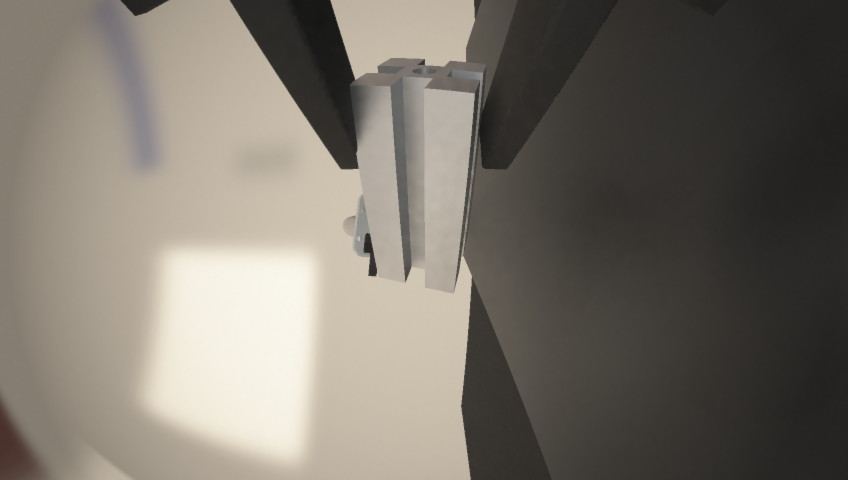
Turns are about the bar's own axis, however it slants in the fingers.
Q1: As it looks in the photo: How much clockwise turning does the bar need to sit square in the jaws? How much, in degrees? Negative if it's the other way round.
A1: -15
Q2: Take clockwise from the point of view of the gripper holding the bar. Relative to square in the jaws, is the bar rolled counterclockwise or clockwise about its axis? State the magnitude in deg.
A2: clockwise, 15 deg
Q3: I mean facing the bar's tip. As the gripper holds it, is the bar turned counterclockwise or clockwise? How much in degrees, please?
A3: counterclockwise, 15 deg
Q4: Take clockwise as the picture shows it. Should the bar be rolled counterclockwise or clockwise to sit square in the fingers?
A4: counterclockwise
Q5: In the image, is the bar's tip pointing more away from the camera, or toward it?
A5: away
